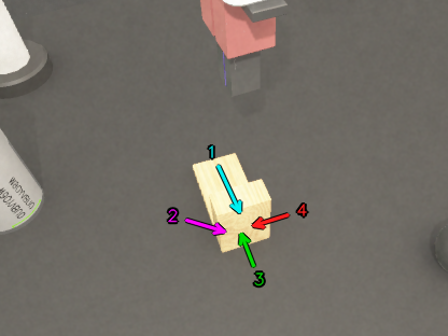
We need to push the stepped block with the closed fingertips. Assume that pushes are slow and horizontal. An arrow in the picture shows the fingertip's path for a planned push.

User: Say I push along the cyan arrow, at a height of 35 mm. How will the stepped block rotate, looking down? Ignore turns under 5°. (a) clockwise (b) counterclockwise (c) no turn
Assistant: c
